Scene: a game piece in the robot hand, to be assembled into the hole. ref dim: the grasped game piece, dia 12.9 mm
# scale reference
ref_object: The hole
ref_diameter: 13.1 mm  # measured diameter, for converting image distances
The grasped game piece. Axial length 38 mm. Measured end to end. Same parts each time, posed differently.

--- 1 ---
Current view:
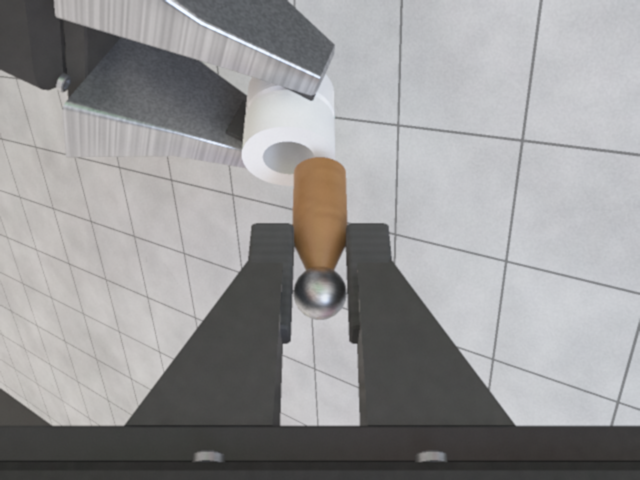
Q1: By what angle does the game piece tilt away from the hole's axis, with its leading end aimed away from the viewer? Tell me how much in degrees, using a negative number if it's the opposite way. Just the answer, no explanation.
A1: -1
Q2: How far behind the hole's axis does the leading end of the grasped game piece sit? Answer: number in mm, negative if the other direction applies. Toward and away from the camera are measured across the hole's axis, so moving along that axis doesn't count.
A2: -1.1

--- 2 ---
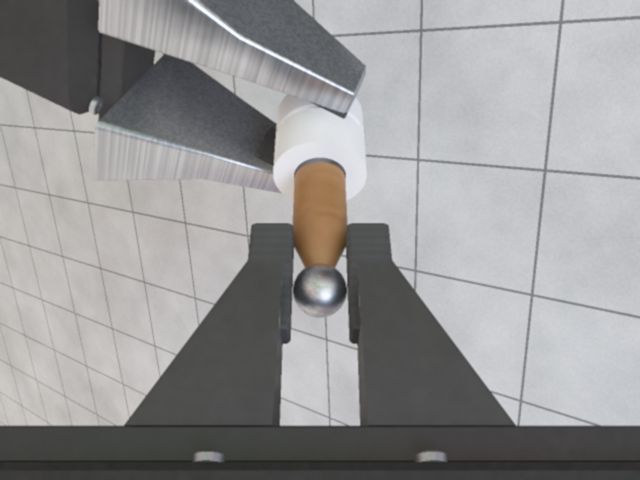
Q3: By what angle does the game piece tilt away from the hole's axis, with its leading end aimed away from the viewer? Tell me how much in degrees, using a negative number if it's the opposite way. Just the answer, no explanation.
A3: 0
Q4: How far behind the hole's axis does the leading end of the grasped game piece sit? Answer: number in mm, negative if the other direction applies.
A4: 0.0

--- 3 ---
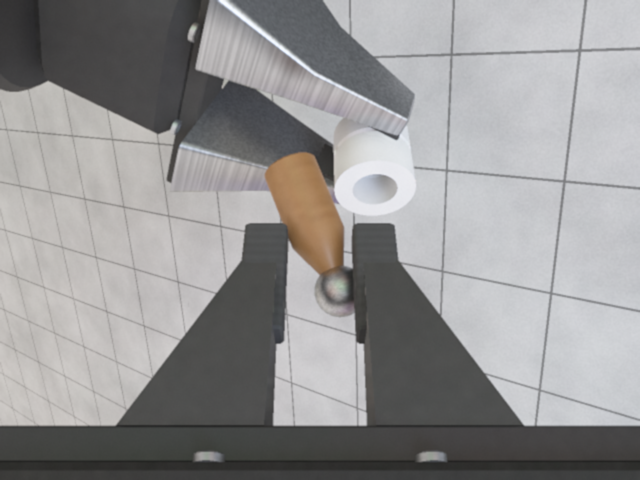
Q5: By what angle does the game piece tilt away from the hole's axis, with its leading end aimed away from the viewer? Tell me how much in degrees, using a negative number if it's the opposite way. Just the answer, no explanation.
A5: -22
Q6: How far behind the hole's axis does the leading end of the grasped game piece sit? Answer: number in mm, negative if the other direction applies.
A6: -24.5

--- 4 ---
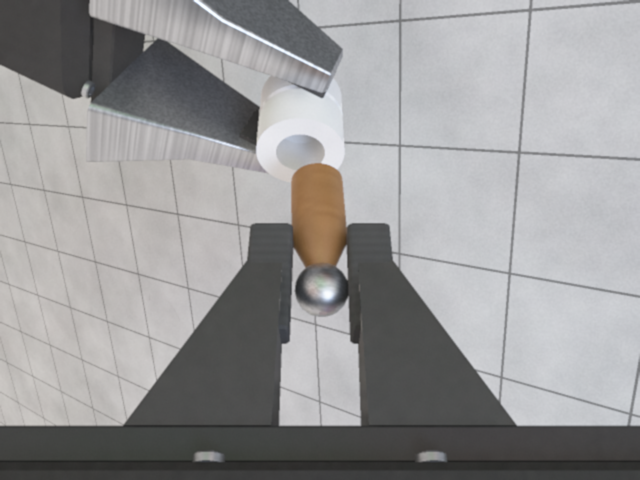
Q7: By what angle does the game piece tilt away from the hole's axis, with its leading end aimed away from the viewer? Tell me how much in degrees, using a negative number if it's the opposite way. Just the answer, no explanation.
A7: 1
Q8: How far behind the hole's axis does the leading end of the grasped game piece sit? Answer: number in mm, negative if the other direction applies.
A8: -1.7

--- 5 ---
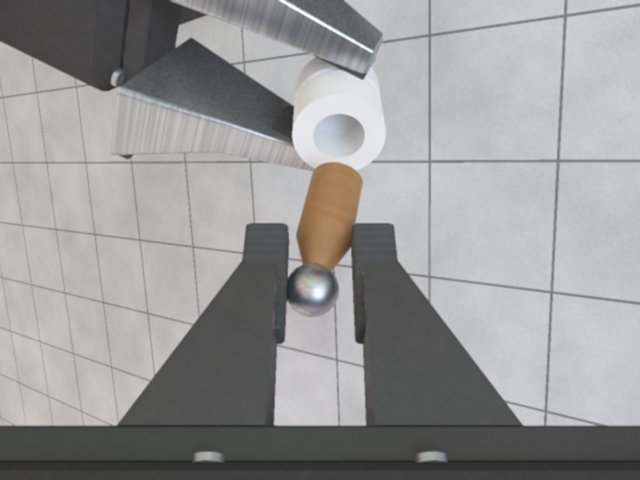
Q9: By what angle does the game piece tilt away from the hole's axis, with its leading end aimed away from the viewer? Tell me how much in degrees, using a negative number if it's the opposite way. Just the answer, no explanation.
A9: -9
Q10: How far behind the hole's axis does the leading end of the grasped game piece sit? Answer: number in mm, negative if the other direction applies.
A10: 6.8
